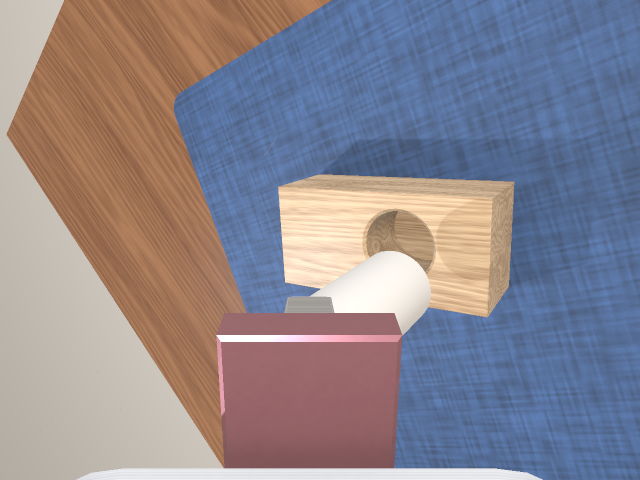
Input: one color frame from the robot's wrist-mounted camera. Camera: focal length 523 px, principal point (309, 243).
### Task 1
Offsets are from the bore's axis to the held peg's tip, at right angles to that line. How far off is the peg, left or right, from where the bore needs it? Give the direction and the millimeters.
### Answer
11 mm right
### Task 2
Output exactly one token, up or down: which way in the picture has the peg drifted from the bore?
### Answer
down
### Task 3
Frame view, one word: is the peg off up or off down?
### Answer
down
